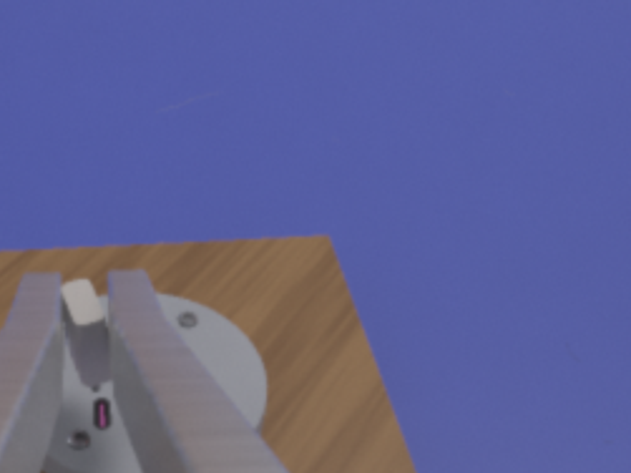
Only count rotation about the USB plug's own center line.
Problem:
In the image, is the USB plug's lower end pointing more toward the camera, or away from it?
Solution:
away

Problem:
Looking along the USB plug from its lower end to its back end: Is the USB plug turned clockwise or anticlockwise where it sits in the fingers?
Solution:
clockwise

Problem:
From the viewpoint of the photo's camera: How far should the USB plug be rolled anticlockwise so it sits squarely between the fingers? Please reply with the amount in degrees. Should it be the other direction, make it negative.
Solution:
-16

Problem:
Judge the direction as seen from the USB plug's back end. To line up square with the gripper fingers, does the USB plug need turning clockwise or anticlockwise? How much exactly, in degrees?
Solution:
clockwise, 16 degrees
